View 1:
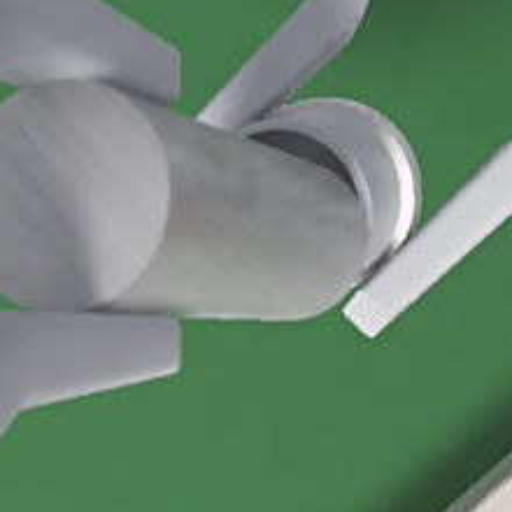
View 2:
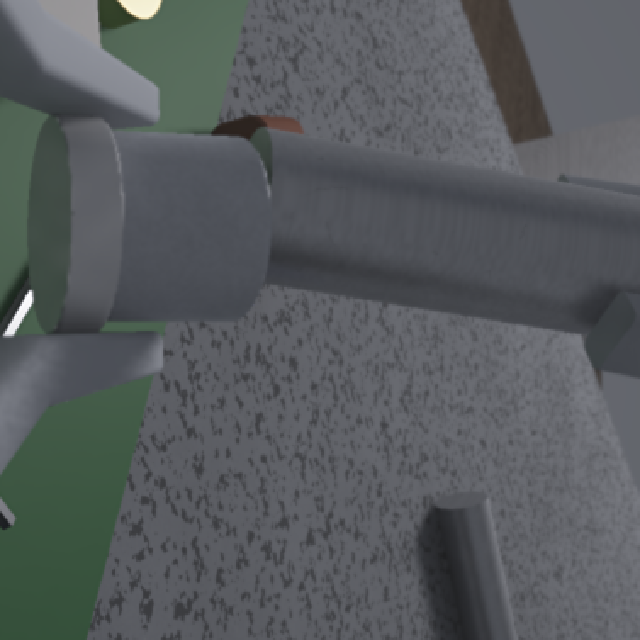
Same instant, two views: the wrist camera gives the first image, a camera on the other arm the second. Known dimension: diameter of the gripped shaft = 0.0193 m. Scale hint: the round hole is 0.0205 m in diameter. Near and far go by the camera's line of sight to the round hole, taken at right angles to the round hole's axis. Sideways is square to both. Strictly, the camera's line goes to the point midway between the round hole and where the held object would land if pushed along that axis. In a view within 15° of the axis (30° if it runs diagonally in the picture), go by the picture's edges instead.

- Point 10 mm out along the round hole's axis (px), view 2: (309, 231)
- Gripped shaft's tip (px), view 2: (247, 203)
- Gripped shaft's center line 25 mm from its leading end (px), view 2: (433, 235)
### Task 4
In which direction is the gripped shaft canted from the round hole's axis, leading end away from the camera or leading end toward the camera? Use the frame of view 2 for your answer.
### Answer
Away
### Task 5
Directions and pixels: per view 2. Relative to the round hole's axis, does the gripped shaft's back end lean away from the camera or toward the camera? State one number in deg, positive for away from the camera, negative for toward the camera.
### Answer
-7.9
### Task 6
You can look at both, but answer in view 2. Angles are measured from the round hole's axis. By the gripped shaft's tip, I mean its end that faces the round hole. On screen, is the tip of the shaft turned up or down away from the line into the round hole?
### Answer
up
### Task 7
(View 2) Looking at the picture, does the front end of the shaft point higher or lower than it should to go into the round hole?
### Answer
higher
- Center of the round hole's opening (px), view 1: (278, 213)
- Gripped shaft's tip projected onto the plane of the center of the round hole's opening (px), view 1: (293, 238)
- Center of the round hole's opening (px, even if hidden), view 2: (235, 229)
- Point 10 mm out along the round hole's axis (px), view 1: (254, 223)
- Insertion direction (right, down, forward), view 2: [-0.97, 0.00, -0.26]
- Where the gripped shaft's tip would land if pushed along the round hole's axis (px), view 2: (233, 203)
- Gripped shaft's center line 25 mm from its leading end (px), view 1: (218, 226)
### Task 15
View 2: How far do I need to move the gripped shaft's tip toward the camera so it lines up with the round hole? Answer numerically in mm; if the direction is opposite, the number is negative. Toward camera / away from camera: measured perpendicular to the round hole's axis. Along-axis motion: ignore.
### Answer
1.3
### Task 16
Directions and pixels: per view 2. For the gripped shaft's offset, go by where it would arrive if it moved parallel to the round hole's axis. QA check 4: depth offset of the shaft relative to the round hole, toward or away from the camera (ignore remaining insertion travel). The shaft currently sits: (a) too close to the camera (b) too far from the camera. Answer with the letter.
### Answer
b
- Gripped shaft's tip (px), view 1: (289, 240)
